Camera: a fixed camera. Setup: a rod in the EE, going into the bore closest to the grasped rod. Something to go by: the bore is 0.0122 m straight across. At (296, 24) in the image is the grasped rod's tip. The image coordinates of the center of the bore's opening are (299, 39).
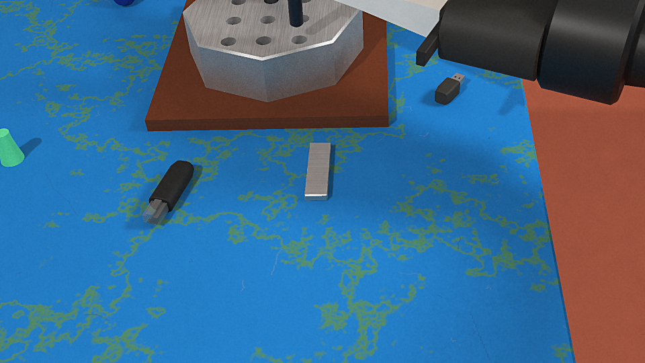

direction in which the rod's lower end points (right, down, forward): [0.04, 0.69, 0.72]
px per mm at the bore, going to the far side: 0.7
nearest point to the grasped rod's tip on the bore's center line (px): (297, 23)
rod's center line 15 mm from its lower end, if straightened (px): (295, 7)
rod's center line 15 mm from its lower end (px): (295, 7)
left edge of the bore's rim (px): (291, 40)
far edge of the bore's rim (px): (298, 35)
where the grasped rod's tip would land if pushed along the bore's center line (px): (298, 40)
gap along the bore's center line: 0.0139 m
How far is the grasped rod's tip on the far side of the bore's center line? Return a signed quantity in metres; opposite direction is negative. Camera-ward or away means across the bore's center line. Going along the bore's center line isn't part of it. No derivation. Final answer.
-0.0015
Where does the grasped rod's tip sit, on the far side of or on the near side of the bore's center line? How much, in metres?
0.0015 m to the near side
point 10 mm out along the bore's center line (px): (298, 28)
